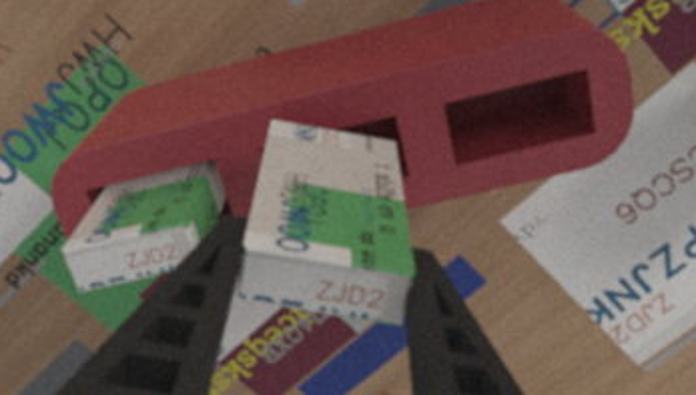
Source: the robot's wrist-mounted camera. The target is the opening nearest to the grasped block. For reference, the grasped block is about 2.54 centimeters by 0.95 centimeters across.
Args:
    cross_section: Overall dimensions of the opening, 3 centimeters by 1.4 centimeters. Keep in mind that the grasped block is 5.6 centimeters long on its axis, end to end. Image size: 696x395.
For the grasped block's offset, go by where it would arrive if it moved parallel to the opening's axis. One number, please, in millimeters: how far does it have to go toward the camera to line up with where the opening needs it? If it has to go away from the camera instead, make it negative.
-5 mm
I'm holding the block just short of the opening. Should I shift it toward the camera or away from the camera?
I should shift it away from the camera.
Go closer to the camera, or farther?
Farther.
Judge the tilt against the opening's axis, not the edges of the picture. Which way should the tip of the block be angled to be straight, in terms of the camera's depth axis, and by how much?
Away from the camera, 2°
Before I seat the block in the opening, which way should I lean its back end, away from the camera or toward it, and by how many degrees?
Toward the camera, by 2 degrees.
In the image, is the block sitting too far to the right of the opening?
No
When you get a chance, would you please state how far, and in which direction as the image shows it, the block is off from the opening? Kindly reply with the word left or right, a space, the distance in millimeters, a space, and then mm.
left 1 mm
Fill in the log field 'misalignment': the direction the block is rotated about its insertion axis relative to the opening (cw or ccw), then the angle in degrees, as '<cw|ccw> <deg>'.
cw 25
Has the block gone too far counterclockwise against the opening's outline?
No
